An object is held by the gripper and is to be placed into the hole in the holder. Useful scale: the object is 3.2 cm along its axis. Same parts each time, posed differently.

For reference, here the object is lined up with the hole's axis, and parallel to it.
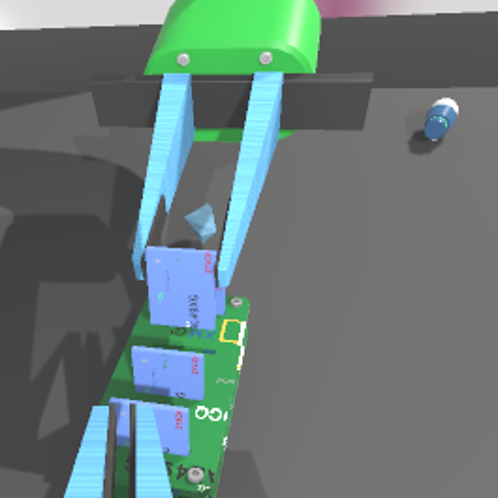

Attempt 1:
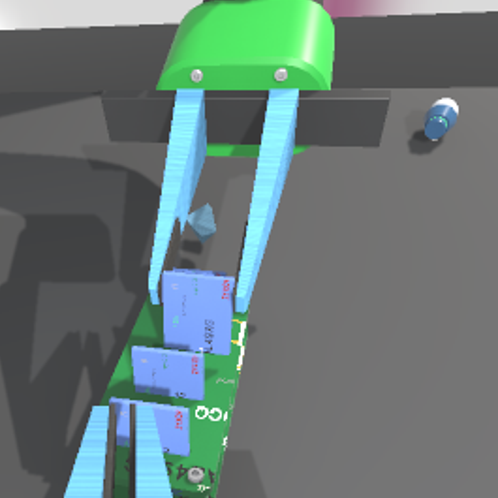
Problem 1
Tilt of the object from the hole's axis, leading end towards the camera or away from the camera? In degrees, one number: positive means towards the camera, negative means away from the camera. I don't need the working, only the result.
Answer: 0
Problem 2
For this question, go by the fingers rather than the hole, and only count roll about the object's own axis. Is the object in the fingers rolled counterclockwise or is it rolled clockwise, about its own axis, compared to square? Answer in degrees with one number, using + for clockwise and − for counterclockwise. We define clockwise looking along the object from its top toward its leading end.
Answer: 0
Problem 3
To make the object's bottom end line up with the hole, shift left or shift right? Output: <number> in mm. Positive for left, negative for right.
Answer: +5.0
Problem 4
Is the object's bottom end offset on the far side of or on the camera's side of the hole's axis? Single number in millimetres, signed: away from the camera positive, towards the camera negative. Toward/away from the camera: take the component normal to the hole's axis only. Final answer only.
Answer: -7.3
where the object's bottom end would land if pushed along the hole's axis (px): (197, 360)
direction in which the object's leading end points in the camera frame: [0.05, 0.77, 0.63]

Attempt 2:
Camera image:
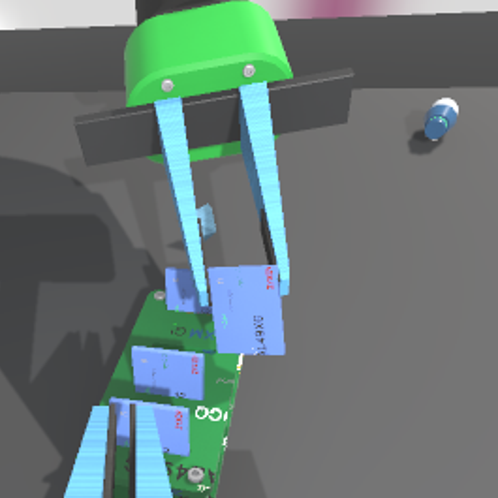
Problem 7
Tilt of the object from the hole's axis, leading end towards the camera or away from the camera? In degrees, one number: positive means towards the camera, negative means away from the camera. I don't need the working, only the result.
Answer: +16
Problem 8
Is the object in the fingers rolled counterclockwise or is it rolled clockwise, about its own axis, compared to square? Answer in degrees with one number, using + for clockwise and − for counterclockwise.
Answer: +23
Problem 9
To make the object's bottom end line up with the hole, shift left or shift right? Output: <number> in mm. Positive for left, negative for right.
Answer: +24.6
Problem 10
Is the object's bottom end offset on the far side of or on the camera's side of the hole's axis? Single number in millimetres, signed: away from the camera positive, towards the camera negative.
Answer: -9.8
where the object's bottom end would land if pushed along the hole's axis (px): (249, 366)
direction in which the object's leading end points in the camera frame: [0.17, 0.91, 0.38]

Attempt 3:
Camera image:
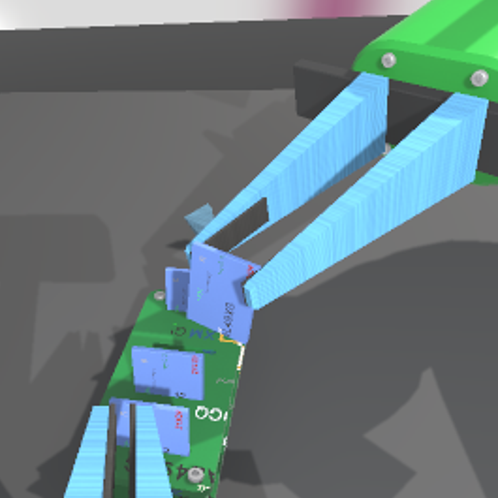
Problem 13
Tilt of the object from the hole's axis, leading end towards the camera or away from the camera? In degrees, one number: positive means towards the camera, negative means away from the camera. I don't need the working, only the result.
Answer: -4
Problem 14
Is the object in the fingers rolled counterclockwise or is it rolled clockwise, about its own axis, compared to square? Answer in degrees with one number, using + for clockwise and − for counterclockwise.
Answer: -18
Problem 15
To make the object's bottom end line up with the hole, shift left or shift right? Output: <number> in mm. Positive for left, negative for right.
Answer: +12.2
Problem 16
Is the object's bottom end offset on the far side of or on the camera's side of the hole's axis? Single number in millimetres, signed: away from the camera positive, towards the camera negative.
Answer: -7.4
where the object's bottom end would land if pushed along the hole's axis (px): (216, 360)
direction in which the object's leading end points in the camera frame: [0.00, 0.72, 0.69]

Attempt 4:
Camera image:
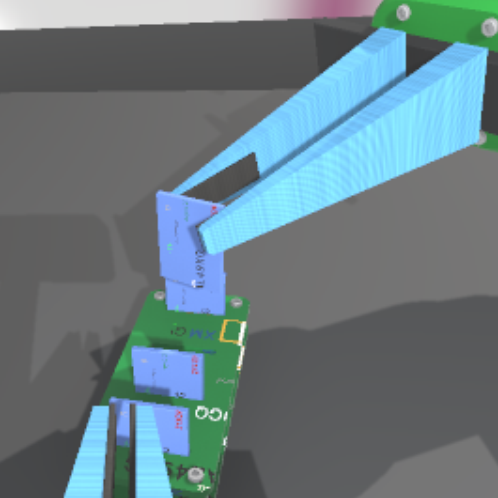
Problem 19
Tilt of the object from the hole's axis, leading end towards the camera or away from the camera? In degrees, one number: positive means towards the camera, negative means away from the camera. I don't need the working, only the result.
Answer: 0
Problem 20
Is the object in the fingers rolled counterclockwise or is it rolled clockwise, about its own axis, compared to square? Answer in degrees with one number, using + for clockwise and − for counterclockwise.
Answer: -29
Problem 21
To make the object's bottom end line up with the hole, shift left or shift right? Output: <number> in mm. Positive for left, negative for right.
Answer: +3.3
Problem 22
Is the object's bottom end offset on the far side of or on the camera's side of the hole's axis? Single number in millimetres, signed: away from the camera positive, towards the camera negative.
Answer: +0.4
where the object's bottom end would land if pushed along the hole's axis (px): (192, 347)
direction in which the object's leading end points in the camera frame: [0.08, 0.77, 0.63]
